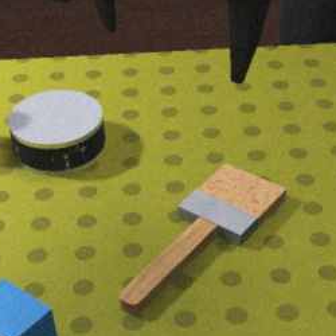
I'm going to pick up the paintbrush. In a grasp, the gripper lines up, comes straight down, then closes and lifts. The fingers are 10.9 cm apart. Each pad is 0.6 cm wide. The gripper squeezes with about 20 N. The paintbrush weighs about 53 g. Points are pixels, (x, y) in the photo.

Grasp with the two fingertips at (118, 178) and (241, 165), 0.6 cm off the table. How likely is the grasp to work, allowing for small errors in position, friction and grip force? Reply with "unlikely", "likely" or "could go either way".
unlikely
